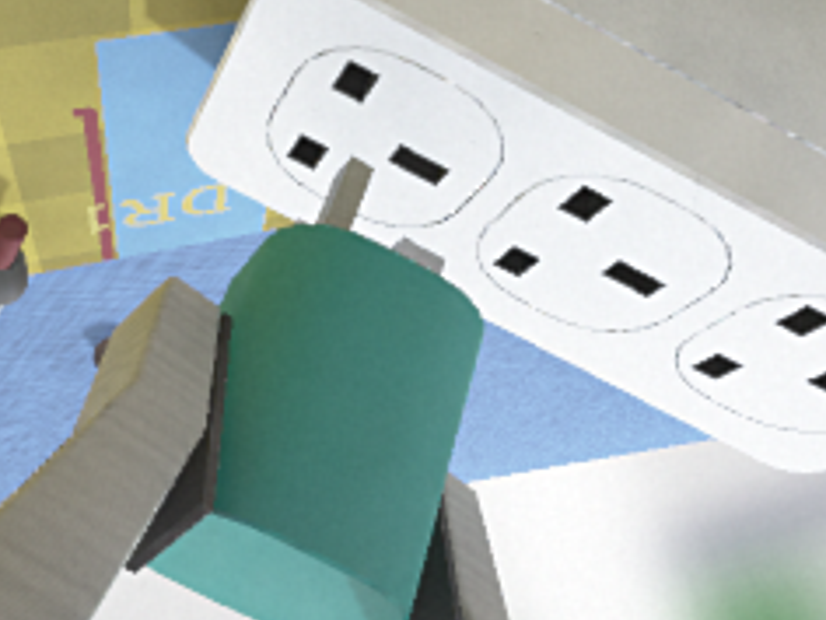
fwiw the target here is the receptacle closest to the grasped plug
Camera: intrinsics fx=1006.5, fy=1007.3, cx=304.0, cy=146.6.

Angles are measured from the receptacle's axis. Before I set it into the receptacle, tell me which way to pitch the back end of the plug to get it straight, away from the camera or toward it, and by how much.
Toward the camera by 2°
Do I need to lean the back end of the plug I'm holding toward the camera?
Yes.
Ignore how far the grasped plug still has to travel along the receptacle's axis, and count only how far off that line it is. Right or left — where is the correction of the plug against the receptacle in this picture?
Left
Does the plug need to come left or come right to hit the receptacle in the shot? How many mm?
Left, 4.7 mm
